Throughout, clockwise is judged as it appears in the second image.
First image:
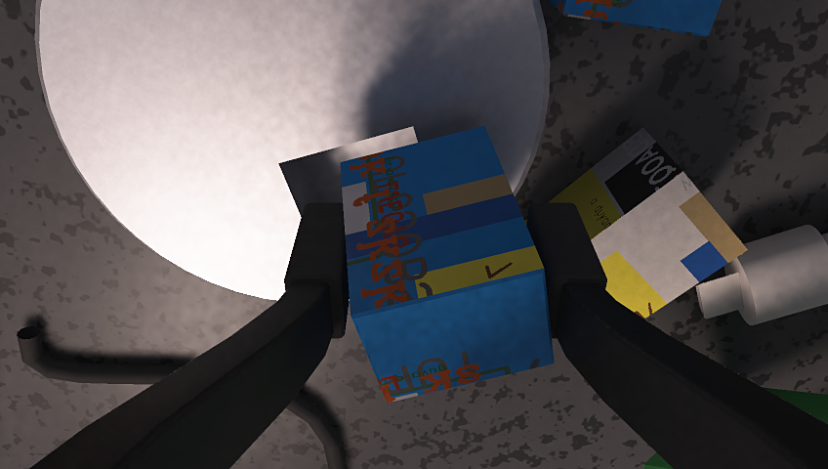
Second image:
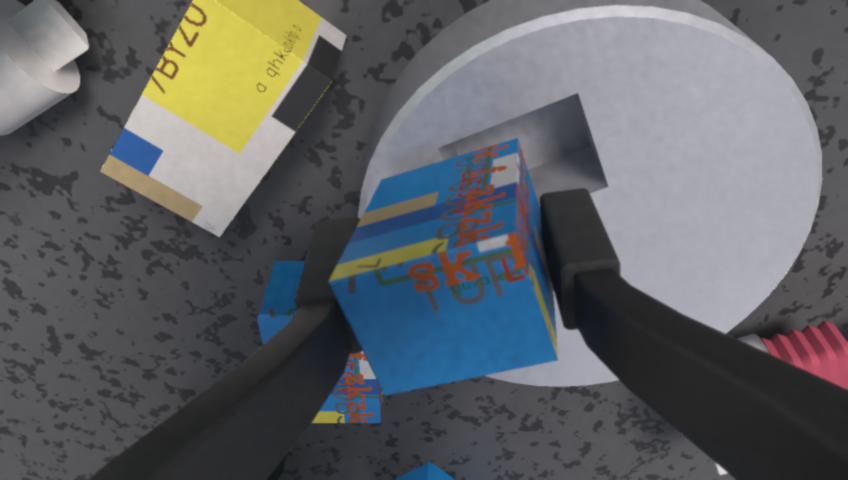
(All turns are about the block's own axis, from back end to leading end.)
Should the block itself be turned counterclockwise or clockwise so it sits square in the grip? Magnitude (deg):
Clockwise, 12°
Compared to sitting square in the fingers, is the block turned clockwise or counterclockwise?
Counterclockwise
